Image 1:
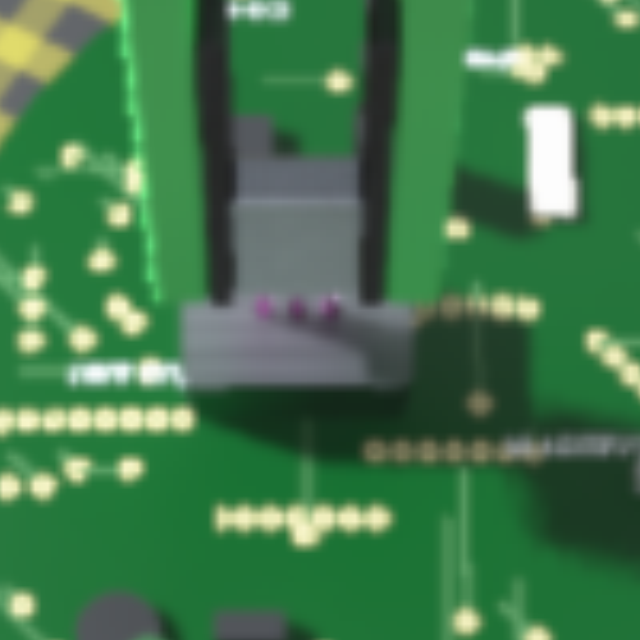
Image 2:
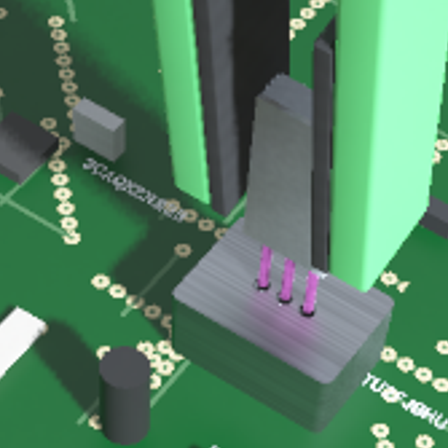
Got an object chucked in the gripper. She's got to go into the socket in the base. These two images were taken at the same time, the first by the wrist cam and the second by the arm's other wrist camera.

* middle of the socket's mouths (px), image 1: (297, 309)
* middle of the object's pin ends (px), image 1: (297, 310)
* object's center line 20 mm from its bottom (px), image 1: (296, 201)
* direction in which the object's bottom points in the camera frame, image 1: [0.00, 0.13, 0.99]
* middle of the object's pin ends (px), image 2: (285, 295)
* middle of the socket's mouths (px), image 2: (284, 297)
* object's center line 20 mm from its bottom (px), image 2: (308, 137)
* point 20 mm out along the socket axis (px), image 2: (306, 139)
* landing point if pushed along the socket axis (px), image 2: (285, 296)
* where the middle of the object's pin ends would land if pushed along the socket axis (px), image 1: (297, 311)

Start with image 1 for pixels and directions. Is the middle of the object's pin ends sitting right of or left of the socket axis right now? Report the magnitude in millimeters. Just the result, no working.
0 mm

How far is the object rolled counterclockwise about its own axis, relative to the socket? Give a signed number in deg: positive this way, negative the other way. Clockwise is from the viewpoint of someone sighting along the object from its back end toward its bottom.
0

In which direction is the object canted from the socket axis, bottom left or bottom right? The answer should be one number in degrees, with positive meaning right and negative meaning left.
0

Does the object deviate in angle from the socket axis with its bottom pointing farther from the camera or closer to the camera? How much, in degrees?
0°
